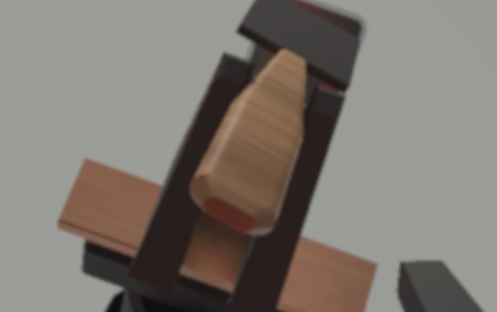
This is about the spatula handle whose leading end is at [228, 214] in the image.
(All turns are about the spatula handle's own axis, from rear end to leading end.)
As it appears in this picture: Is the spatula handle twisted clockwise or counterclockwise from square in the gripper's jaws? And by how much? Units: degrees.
9° clockwise

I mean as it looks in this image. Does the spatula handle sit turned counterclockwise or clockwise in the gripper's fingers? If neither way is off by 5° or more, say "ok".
clockwise

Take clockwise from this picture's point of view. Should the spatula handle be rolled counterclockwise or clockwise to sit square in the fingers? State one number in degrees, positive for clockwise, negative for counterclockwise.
-9

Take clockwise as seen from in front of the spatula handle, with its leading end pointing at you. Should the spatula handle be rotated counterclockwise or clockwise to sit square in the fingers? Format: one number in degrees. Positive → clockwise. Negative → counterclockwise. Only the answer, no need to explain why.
-9
